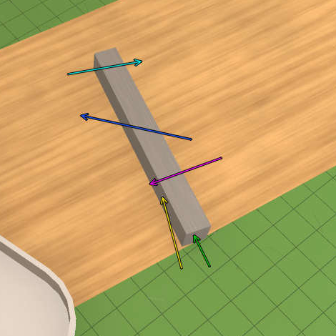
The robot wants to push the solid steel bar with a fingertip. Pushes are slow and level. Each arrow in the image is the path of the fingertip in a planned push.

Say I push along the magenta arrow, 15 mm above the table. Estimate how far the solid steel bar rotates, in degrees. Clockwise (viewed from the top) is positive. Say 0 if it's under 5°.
17
